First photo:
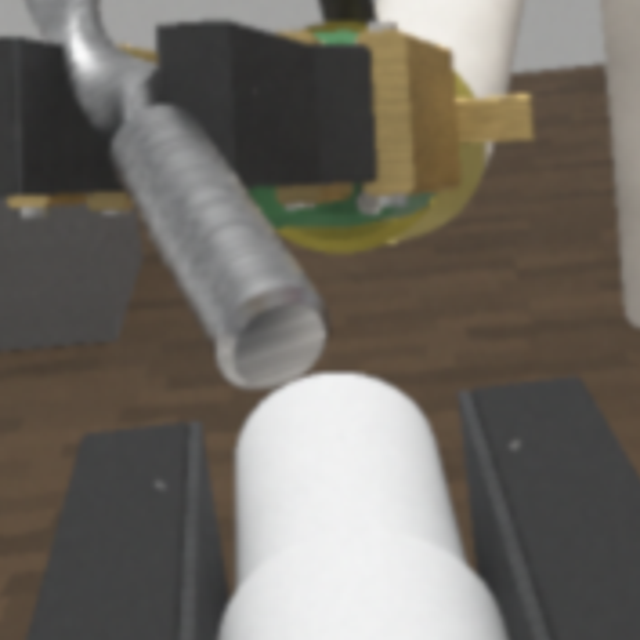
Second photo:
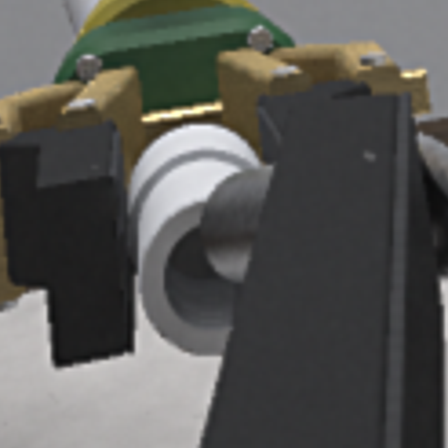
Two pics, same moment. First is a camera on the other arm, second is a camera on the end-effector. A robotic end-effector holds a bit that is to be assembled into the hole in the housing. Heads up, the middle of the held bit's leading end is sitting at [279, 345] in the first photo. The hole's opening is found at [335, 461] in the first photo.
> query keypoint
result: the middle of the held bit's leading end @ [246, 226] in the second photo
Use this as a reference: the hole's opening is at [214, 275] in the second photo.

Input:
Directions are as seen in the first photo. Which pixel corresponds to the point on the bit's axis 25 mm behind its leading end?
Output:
[196, 213]
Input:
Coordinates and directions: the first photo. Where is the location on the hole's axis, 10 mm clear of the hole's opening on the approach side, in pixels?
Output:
[327, 401]
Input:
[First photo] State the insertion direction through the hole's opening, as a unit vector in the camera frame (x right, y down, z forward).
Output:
[-0.02, 0.27, -0.96]
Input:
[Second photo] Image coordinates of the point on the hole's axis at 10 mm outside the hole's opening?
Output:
[219, 299]
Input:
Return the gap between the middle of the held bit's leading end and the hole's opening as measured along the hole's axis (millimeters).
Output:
9.3
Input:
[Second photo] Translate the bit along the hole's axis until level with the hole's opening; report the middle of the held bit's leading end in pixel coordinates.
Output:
[240, 209]
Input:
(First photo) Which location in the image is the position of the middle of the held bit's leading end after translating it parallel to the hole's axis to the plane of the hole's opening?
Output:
[283, 398]
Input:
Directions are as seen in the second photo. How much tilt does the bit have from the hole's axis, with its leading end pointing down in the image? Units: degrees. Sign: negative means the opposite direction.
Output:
13
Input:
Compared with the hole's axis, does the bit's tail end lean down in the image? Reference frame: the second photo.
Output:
no
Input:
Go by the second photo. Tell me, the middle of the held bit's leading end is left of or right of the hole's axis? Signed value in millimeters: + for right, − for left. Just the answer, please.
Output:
3.0
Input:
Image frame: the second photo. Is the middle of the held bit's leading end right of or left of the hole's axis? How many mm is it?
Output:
3.0 mm right
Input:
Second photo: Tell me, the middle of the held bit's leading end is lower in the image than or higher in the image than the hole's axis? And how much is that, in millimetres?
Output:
7.5 mm higher
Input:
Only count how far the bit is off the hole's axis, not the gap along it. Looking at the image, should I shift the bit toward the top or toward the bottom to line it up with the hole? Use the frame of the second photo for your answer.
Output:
Shift it toward the bottom of the image.
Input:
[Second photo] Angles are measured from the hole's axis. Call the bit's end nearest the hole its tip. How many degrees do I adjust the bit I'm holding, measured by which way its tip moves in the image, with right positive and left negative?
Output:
17°
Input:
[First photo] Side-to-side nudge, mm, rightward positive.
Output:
4.2 mm
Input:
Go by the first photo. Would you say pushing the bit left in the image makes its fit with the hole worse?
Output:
Yes
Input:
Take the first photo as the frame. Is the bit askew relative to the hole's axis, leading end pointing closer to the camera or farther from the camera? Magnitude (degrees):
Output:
11° farther
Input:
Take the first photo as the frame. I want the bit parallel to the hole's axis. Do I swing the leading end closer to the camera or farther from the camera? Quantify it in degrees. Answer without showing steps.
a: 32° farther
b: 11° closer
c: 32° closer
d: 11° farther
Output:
b
